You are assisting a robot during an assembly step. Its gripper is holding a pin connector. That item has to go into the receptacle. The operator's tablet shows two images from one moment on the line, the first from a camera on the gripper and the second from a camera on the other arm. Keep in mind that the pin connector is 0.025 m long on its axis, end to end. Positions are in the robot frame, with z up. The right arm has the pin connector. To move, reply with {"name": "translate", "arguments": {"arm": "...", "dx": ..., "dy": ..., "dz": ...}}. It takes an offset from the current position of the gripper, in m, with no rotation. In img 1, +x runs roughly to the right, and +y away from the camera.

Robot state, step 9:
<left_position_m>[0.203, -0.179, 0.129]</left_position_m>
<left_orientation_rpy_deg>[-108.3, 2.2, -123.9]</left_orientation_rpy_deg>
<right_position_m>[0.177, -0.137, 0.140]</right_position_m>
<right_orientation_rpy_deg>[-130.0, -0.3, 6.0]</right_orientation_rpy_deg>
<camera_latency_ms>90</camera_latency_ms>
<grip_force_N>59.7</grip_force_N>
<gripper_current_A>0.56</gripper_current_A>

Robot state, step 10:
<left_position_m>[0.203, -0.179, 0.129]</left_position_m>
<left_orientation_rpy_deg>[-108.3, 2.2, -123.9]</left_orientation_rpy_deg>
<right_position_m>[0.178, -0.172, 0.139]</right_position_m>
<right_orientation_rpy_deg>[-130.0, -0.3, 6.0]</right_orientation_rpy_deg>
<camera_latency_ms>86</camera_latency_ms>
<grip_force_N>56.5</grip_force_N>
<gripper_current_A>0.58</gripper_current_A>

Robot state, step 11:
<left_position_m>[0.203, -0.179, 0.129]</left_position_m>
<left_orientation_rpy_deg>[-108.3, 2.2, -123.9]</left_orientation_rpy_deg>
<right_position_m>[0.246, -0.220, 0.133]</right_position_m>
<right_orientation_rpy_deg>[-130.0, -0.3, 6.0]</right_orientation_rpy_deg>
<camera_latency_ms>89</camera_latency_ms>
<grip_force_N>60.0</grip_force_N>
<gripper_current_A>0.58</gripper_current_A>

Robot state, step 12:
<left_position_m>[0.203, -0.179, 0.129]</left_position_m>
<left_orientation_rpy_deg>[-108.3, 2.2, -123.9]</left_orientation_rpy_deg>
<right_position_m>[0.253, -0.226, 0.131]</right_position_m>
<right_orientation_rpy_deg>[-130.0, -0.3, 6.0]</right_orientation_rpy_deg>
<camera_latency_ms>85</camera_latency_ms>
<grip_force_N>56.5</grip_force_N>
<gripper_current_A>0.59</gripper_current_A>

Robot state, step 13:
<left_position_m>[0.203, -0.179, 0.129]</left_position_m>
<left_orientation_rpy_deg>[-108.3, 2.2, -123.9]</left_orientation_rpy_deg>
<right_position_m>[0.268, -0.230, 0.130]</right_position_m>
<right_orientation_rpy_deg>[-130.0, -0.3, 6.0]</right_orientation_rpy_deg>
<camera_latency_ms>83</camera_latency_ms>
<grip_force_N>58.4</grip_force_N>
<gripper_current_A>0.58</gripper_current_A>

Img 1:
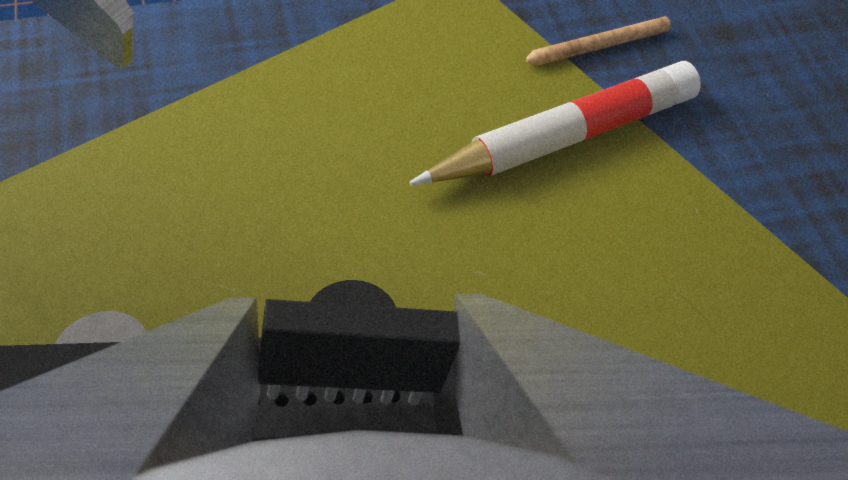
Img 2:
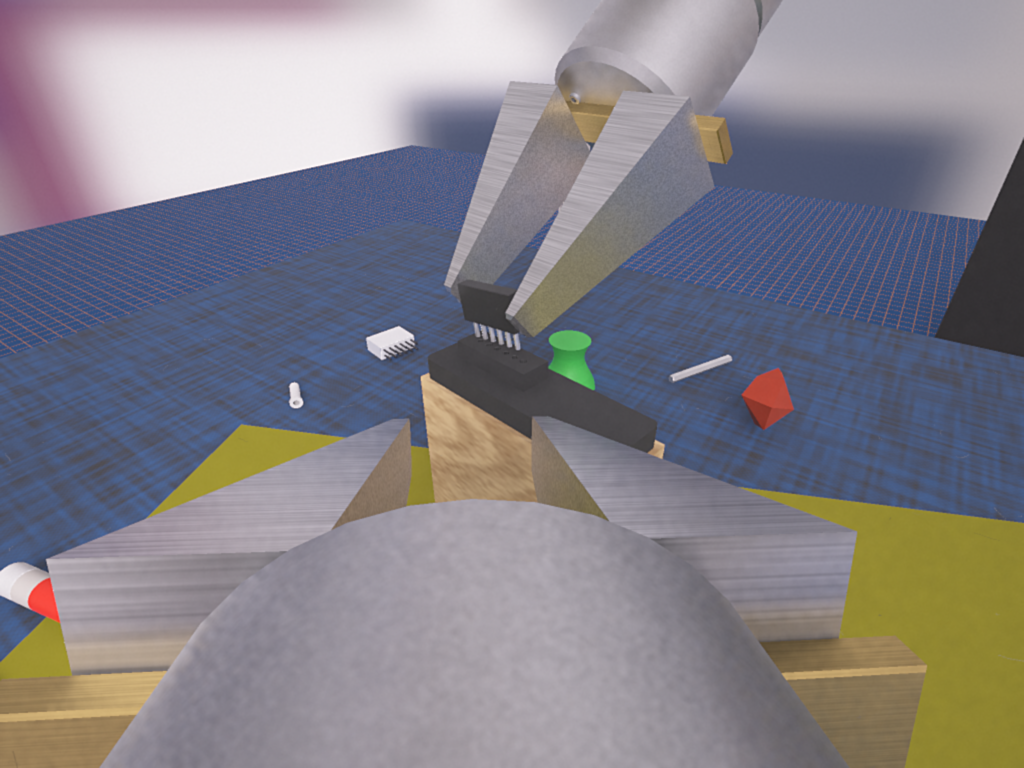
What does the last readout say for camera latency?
83 ms

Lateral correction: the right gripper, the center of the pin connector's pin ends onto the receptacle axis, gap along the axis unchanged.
{"name": "translate", "arguments": {"arm": "right", "dx": -0.004, "dy": 0.001, "dz": 0.000}}
